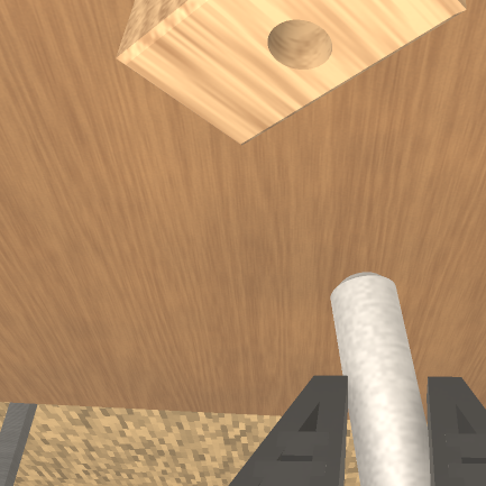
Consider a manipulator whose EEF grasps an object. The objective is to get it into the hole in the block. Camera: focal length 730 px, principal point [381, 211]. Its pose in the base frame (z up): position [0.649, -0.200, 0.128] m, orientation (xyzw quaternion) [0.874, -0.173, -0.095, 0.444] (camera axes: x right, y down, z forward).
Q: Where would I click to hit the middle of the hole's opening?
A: [300, 45]
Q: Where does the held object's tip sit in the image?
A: [361, 283]
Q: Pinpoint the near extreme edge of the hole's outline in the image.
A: [300, 19]
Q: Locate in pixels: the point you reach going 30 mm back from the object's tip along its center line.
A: [398, 477]
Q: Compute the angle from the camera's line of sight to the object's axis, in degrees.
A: 59°
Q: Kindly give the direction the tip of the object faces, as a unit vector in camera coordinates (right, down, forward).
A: [-0.18, -0.79, 0.59]
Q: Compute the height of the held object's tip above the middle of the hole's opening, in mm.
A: 40.7 mm
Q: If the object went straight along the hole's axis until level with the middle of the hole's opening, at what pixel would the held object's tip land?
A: [368, 95]
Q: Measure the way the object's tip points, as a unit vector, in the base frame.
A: [-0.18, 0.06, -0.98]
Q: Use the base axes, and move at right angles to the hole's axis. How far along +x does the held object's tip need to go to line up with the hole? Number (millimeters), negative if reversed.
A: -6.1
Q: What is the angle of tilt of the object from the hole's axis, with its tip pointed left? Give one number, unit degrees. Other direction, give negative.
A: +11
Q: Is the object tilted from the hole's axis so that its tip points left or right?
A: left
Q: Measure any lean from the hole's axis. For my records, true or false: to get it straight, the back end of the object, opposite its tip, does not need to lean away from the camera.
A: False
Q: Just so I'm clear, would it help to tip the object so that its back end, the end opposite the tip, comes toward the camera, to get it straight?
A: No
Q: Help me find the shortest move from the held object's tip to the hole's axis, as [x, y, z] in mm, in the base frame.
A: [-6.1, 15.7, 0.0]
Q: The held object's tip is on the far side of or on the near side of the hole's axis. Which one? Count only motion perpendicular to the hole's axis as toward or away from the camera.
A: far side
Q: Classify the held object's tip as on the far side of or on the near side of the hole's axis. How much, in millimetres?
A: far side, 10.9 mm
